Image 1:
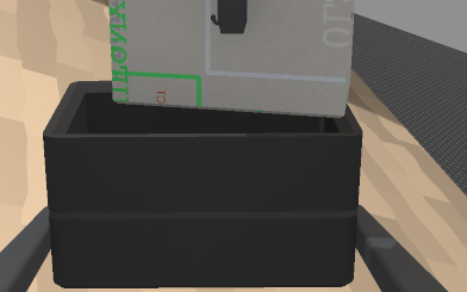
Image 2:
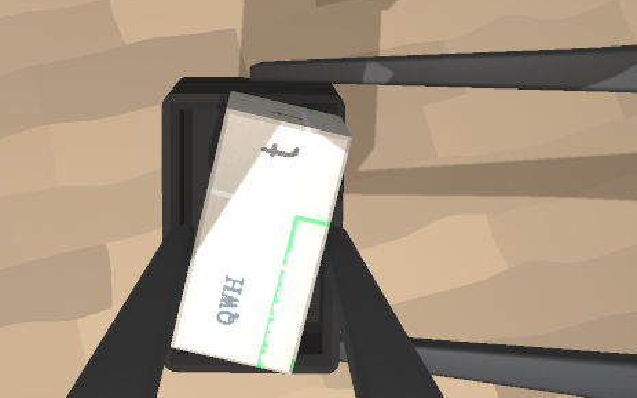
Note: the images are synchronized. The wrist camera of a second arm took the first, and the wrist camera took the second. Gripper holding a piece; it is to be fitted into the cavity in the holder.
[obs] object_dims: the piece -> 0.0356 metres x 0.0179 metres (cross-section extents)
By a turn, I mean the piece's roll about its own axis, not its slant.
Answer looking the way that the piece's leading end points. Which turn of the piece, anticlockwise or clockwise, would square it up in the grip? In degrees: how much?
anticlockwise, 13 deg

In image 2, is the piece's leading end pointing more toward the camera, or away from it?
away

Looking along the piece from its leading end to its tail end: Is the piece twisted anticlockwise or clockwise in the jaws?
anticlockwise

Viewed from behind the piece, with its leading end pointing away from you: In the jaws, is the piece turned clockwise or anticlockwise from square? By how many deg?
clockwise, 13 deg

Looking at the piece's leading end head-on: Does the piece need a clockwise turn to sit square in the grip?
yes
